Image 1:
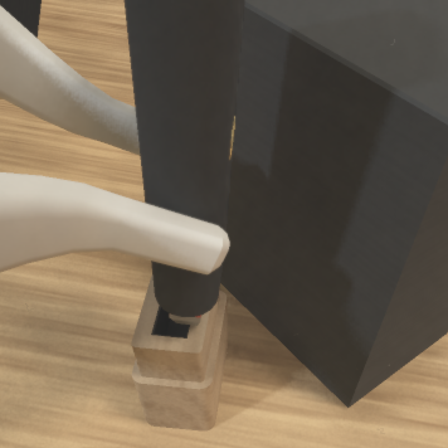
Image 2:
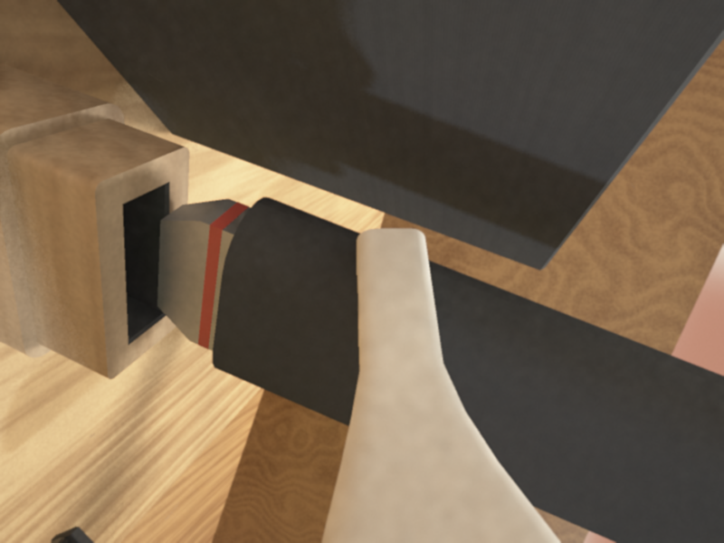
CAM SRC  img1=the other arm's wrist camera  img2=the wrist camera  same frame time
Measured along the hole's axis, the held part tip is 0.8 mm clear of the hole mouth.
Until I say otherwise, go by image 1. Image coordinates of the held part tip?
(191, 300)
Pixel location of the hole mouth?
(177, 301)
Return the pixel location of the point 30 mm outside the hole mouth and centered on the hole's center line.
(162, 196)
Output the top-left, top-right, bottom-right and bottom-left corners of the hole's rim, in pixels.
(170, 269), (200, 272), (185, 337), (153, 333)
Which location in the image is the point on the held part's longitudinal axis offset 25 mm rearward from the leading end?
(191, 221)
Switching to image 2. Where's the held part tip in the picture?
(169, 256)
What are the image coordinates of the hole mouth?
(148, 266)
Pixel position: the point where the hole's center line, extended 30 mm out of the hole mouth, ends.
(349, 354)
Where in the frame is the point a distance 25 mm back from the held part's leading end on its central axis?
(334, 325)
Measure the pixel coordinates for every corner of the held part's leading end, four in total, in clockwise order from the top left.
(160, 220), (182, 204), (177, 287), (157, 305)
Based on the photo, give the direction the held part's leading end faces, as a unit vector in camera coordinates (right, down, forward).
[-0.92, -0.37, 0.11]
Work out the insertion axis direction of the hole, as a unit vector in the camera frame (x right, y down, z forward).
[-0.91, -0.36, 0.21]
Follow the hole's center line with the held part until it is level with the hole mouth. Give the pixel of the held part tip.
(164, 254)
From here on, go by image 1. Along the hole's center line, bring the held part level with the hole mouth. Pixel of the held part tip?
(191, 302)
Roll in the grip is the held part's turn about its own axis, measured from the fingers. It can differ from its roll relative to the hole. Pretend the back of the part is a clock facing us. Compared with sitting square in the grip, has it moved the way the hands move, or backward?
It has moved the way the hands move, 15.4°.
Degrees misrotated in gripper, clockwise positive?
+15.4°
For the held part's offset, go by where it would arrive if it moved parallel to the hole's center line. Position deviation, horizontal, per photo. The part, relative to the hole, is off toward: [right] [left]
Right
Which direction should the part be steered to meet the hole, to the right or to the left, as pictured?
It should be steered to the left.
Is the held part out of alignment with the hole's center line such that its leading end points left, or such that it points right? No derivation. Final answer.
Left
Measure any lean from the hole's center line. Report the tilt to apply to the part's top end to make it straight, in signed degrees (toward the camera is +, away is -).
-4.4°
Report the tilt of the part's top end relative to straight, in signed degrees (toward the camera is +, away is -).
+4.4°
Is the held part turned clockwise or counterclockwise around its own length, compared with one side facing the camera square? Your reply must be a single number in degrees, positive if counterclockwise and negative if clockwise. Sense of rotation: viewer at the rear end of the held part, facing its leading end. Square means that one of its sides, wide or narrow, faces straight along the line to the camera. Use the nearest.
-7.6
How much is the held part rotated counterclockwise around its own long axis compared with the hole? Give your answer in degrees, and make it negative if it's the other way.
2.0
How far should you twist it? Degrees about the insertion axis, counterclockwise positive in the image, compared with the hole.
-2.0
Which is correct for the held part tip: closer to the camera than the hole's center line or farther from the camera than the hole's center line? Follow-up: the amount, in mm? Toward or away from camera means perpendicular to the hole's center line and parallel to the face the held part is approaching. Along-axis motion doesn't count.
0.7 mm closer
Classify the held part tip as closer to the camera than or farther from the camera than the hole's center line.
Closer
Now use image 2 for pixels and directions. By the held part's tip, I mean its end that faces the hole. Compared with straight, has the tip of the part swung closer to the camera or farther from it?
closer
